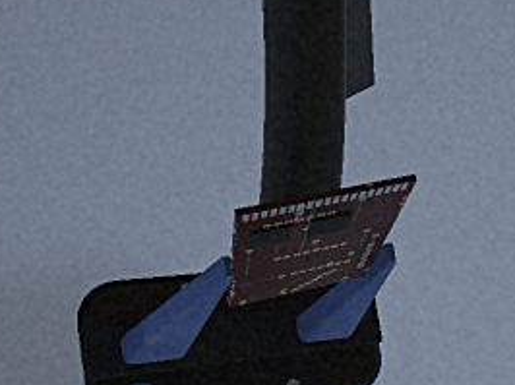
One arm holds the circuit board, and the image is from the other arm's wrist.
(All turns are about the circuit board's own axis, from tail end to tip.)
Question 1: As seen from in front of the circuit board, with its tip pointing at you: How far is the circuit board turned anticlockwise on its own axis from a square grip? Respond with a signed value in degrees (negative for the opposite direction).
6
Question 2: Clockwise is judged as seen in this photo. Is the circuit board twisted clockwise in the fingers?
no
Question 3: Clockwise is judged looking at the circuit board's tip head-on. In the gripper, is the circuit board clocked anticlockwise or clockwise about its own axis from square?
anticlockwise
